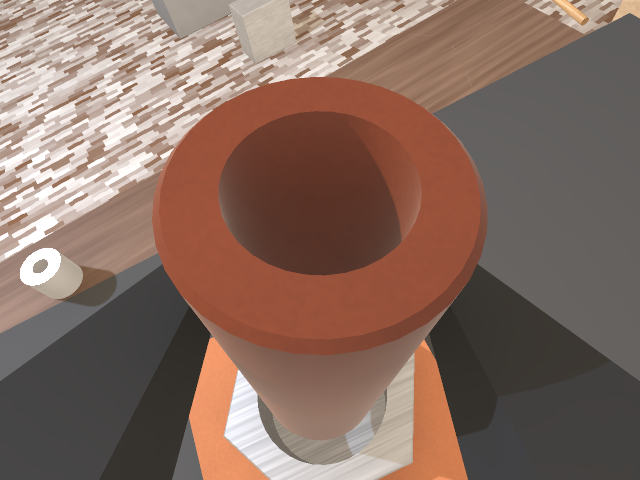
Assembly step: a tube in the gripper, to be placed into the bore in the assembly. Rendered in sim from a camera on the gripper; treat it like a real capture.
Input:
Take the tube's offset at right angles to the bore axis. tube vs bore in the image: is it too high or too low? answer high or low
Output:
high
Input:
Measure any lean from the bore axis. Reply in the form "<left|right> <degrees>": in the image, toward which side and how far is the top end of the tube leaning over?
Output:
right 6.3
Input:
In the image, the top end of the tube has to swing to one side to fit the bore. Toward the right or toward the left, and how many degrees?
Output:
Toward the left, 6.3°
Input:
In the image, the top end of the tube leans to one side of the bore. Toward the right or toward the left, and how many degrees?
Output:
Toward the right, 6.3°
